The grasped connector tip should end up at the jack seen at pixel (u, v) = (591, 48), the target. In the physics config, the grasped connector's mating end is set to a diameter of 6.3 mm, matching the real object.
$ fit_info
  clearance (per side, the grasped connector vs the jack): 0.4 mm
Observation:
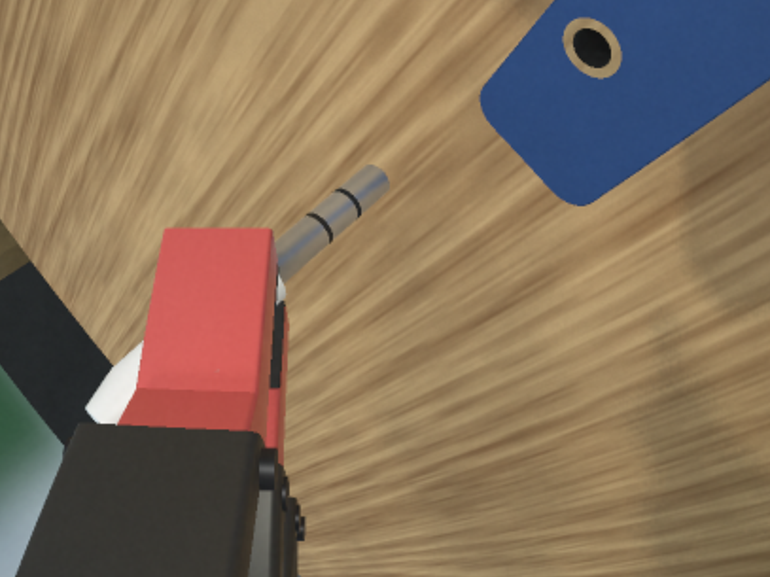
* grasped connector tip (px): (379, 176)
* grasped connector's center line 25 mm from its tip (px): (285, 257)
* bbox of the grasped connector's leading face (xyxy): [369, 165, 388, 186]
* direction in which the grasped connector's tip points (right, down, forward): [0.65, -0.63, 0.42]
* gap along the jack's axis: 25 mm
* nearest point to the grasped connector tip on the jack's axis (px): (506, 122)
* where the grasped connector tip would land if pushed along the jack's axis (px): (461, 109)
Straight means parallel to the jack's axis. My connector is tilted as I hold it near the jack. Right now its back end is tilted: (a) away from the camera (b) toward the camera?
b
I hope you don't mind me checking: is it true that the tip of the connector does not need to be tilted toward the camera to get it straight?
No
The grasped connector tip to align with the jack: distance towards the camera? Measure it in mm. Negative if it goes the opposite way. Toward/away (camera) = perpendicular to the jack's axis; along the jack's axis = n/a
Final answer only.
36
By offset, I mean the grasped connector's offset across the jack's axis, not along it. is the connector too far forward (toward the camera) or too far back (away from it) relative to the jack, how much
too far back, 36 mm
